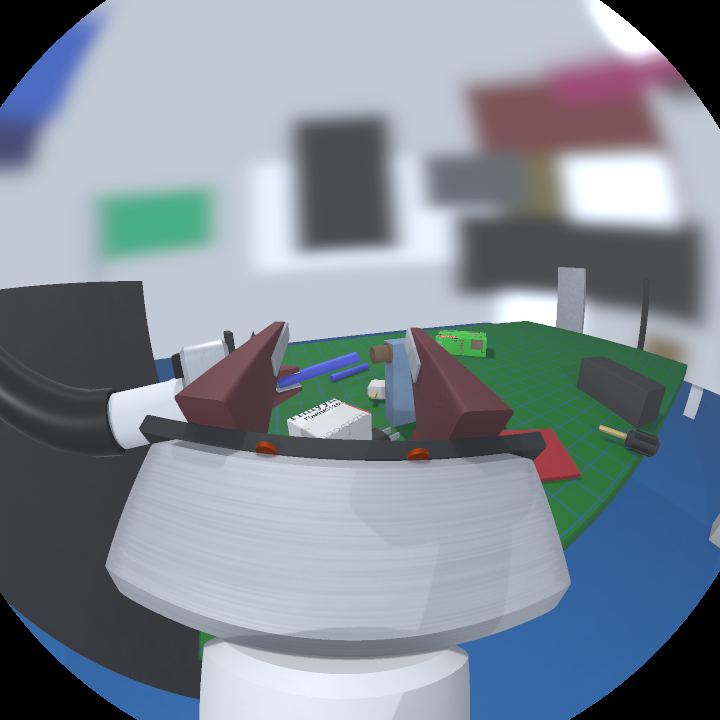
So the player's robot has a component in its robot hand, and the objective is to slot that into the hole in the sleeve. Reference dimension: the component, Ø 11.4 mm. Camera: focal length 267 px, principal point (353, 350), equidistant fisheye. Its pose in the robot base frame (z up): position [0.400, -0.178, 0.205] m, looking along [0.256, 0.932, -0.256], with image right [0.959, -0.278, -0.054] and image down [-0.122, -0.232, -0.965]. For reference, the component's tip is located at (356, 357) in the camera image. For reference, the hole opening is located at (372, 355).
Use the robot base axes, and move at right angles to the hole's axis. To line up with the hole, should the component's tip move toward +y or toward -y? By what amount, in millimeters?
Hard to tell from this view: probably between 5.0 mm -y and 6.0 mm +y. A closer look or another angle would help.
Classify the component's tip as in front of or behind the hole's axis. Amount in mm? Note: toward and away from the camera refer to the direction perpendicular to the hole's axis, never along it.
Unclear from this view: somewhere between 11.0 mm in front and 3.0 mm behind. A closer look or another angle would help.
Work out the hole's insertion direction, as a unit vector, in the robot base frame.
[1.00, 0.00, 0.00]
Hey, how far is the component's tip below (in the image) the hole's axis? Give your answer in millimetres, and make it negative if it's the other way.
-0.3
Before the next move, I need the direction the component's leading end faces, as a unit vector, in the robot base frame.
[0.98, 0.16, 0.14]
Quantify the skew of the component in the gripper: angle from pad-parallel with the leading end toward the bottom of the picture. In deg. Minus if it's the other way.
-8
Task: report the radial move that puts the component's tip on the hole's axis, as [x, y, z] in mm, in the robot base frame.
[0.0, -0.3, -0.2]
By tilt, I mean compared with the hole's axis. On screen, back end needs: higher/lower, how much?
Higher, 10°
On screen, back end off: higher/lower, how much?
Lower, 10°
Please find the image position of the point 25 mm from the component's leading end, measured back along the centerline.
(335, 364)
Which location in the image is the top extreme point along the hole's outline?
(371, 349)
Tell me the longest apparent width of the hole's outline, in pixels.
11
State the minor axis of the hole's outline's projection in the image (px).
4
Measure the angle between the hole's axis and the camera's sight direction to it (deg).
71
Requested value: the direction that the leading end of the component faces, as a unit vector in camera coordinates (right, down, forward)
[0.89, -0.29, 0.36]
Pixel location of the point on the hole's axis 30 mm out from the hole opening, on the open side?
(345, 358)
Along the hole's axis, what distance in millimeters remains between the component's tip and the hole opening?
17.4 mm
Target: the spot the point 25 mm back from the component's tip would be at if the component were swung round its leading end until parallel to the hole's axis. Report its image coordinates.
(333, 360)
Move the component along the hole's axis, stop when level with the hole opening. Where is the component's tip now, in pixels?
(372, 354)
